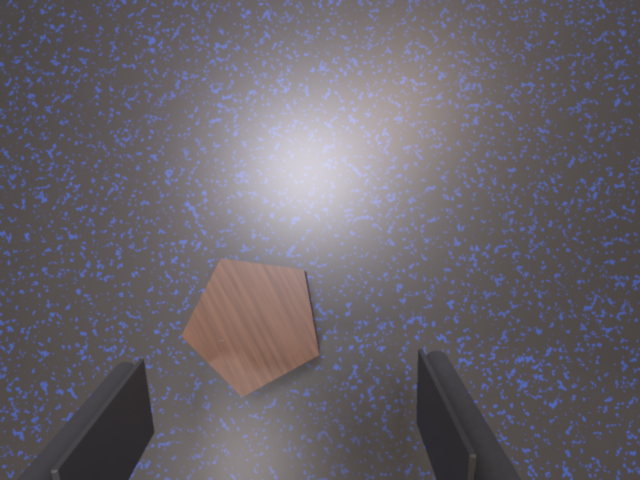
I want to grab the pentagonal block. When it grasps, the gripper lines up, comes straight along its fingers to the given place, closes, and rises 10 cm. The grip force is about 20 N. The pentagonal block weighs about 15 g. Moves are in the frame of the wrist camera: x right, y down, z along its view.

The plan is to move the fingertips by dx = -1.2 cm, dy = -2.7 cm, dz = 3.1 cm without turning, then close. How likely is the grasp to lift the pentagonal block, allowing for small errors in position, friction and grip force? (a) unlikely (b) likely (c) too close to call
b

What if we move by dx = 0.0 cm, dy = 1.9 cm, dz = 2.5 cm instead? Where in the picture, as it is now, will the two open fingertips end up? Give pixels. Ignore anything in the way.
(183, 427) and (397, 419)
